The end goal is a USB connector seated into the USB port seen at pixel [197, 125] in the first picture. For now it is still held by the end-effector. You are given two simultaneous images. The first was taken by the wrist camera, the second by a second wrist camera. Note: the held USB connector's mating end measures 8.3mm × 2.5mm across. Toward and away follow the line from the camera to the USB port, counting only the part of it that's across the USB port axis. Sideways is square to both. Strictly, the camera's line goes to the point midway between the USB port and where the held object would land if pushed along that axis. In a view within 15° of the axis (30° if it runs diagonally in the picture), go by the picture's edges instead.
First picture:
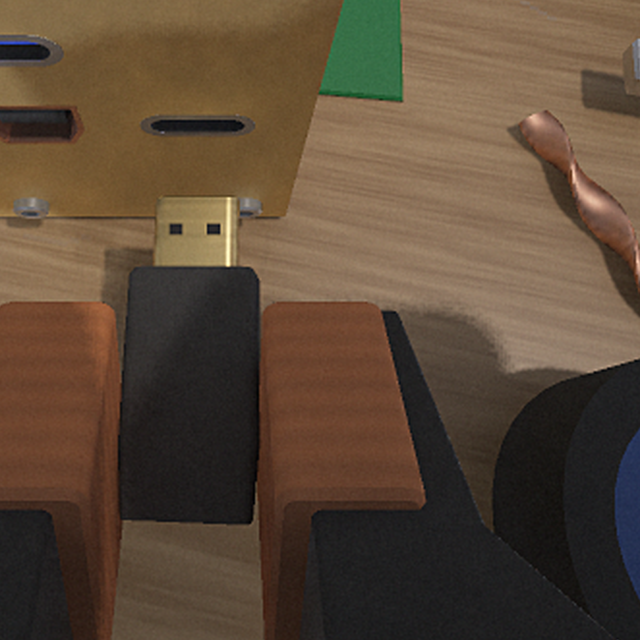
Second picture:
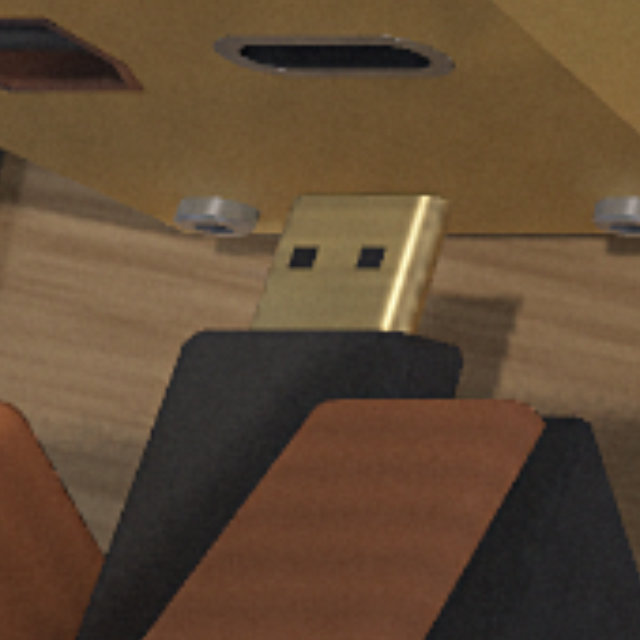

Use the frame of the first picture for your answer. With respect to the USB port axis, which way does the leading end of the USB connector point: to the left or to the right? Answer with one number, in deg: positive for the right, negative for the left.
+1
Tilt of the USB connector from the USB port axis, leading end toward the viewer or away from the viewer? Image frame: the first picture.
Toward
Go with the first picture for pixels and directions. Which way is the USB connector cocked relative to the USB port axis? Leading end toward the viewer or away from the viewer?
Toward
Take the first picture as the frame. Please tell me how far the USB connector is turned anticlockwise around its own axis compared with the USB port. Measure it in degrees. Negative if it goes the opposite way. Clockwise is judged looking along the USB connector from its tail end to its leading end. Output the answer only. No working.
+7
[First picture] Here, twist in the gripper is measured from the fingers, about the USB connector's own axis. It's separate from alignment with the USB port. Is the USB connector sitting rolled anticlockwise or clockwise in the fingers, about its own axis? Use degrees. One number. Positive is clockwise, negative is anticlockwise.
-7
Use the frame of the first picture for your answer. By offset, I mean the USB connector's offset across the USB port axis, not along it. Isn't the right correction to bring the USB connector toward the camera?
Yes
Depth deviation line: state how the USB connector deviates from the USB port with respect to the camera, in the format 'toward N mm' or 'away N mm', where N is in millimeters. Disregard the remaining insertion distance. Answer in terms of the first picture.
away 6.7 mm
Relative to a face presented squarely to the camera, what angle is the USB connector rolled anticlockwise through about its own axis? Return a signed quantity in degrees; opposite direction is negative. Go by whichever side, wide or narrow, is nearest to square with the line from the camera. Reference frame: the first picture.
+9
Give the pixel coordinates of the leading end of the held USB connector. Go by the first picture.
(197, 198)
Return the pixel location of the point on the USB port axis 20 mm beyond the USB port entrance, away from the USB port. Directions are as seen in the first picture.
(195, 353)
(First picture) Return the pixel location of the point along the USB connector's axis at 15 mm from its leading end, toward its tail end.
(192, 363)
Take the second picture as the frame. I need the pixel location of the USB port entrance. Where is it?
(335, 56)
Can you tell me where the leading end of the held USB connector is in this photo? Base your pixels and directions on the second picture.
(375, 197)
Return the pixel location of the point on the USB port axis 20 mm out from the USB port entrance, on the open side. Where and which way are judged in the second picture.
(174, 499)
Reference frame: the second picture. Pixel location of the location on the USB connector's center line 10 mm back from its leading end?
(309, 404)
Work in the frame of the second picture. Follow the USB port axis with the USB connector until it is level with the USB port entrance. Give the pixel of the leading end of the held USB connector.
(405, 106)
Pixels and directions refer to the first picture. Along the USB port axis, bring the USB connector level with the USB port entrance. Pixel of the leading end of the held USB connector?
(198, 151)
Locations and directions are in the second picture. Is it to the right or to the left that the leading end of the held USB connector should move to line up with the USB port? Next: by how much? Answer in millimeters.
3.7 mm left
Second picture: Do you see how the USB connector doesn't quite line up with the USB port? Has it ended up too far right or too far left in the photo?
It's ended up too far right.
